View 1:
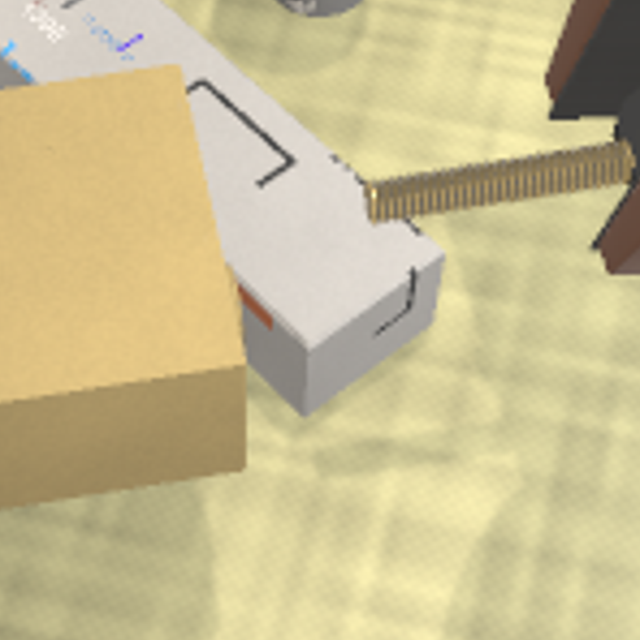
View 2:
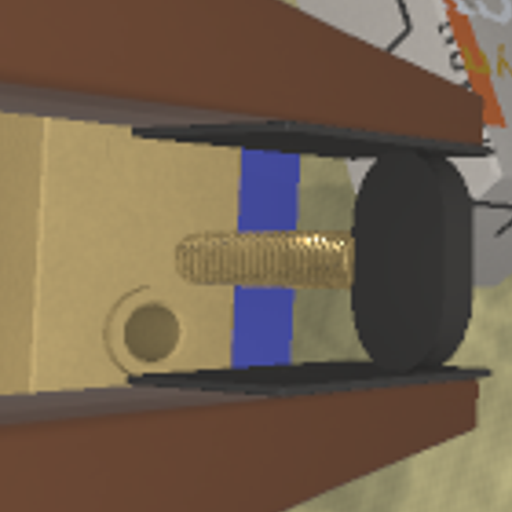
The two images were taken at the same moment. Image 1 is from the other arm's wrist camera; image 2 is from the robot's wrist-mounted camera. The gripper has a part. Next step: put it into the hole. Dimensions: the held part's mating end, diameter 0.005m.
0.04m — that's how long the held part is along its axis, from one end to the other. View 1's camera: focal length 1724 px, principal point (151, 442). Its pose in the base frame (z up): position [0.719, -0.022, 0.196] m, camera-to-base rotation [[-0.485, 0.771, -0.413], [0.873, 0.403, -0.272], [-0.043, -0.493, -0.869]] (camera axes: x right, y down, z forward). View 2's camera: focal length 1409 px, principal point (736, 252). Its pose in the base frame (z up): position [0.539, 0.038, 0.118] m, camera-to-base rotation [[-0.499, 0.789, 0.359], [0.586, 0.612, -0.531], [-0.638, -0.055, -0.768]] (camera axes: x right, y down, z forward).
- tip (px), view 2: (196, 258)
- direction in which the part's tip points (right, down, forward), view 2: [-0.75, 0.00, 0.66]
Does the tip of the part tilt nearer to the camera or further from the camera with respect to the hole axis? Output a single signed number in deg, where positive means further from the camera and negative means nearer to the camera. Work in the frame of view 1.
1
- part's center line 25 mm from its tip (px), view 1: (600, 166)
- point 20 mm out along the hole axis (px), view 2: (262, 340)
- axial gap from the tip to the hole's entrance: 16 mm
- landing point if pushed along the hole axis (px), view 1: (223, 225)
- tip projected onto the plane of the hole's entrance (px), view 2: (116, 258)
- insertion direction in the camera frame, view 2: [-0.77, 0.00, 0.64]
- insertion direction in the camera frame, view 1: [-0.99, 0.16, -0.04]
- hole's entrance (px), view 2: (155, 333)
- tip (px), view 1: (368, 203)
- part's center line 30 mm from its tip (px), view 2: (385, 260)
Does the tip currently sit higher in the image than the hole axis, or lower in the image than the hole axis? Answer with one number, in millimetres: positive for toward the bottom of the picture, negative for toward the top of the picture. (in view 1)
-9
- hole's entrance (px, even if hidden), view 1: (236, 307)
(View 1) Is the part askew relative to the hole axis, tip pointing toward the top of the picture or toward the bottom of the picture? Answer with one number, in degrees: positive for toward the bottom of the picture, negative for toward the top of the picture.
0
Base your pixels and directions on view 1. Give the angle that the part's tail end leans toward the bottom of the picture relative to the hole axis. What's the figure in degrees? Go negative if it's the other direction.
0
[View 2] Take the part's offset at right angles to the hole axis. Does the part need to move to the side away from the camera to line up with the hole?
Yes
